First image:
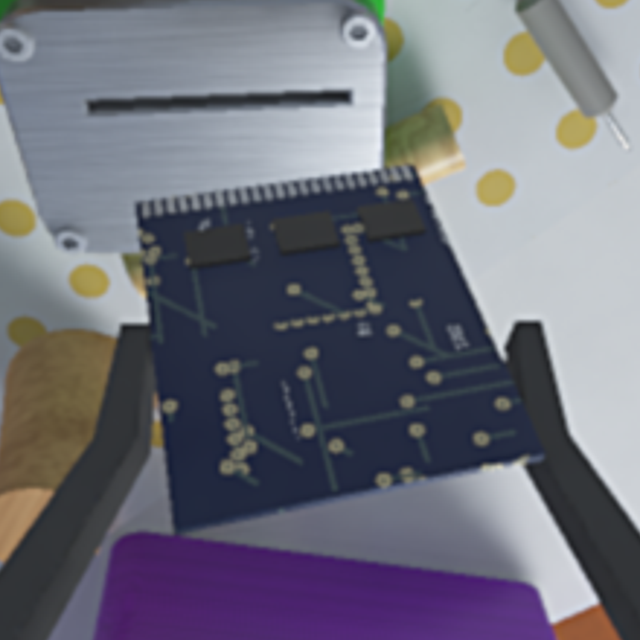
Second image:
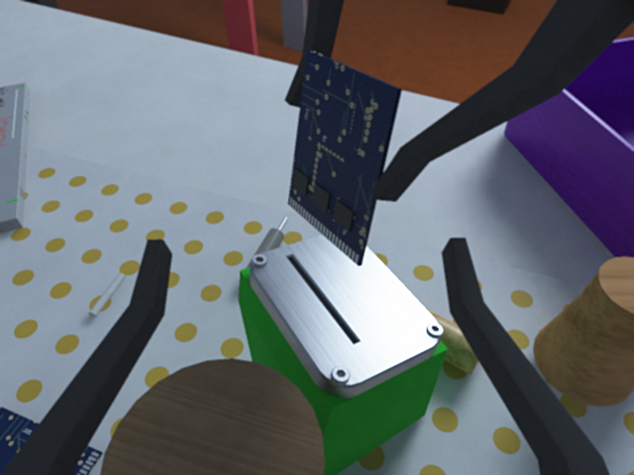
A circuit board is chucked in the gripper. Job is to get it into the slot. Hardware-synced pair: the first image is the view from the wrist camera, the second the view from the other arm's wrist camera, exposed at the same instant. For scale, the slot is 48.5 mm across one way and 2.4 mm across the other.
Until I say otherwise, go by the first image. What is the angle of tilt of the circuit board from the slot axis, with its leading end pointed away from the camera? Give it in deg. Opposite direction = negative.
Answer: -5
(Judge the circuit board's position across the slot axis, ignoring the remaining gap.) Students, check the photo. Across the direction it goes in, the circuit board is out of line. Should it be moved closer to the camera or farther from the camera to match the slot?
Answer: Closer
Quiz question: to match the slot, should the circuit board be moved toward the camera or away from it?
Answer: Toward it
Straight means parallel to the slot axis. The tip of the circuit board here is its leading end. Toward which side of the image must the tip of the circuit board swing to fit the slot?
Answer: Right
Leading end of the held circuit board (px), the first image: (278, 185)
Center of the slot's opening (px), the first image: (219, 102)
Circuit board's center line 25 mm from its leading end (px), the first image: (308, 291)
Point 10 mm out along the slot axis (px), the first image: (217, 131)
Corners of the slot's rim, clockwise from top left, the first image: (85, 102), (349, 91), (349, 103), (87, 113)
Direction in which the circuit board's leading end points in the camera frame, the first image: [-0.23, -0.74, 0.63]
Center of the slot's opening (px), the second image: (320, 295)
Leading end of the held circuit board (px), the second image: (321, 232)
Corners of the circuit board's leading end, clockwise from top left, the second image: (288, 204), (291, 204), (361, 265), (357, 266)
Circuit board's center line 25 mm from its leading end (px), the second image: (332, 170)
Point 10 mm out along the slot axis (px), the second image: (324, 277)
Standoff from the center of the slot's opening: 0.0234 m
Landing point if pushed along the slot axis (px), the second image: (312, 276)
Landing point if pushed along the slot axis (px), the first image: (275, 112)
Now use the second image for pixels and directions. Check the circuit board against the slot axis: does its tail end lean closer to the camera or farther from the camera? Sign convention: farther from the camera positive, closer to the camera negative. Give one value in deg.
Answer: 10
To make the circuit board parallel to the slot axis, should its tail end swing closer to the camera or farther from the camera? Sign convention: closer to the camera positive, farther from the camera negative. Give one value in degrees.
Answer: 10
